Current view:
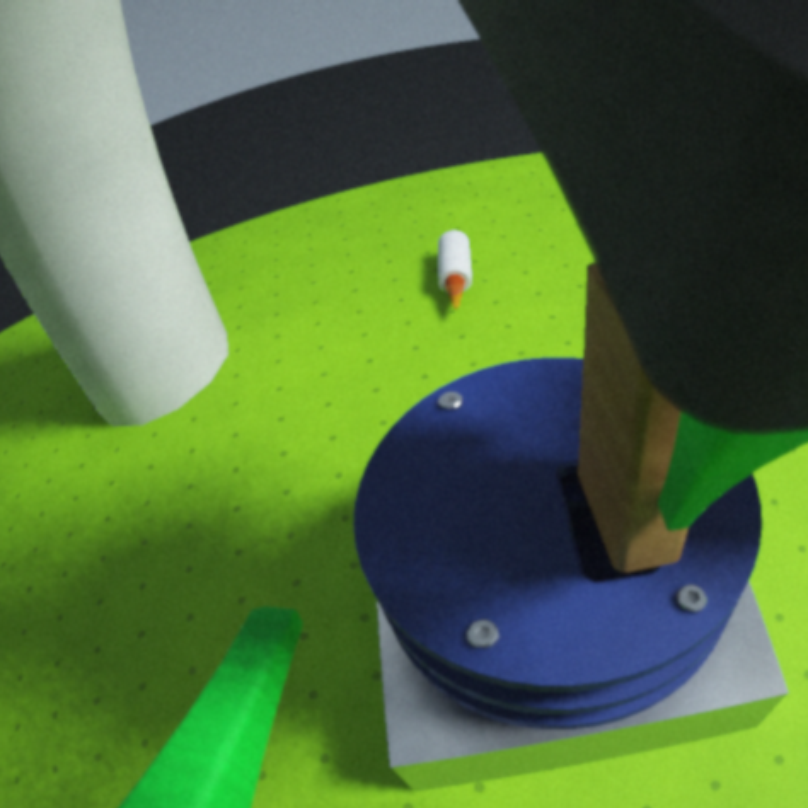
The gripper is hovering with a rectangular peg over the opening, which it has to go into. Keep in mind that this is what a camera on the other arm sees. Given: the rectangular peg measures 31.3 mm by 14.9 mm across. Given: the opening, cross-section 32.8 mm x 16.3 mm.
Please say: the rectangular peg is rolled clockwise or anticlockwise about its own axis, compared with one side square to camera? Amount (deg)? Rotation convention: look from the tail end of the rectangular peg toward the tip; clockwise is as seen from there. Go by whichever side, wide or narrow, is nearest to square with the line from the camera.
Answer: 24.1° anticlockwise
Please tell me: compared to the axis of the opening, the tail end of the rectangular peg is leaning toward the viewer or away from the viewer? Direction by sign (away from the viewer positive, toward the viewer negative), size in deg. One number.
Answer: +5.4
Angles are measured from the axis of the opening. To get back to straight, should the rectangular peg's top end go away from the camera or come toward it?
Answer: Toward
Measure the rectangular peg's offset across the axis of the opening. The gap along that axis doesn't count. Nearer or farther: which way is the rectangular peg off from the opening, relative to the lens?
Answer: Nearer
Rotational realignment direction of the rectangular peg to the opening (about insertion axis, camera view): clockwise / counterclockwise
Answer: clockwise
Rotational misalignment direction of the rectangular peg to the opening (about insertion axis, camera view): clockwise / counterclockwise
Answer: counterclockwise
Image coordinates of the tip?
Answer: [627, 512]
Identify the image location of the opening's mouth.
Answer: [606, 514]
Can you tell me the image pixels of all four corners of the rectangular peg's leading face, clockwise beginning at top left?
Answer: [575, 469], [635, 459], [683, 560], [616, 574]
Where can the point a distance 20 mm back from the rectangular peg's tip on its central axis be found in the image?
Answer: [636, 444]
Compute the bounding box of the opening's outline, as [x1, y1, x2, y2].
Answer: [557, 456, 660, 581]
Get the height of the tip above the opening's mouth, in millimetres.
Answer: 3.7
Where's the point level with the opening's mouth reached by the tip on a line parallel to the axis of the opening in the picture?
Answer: [625, 521]
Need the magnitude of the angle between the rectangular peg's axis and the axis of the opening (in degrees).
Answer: 5.4
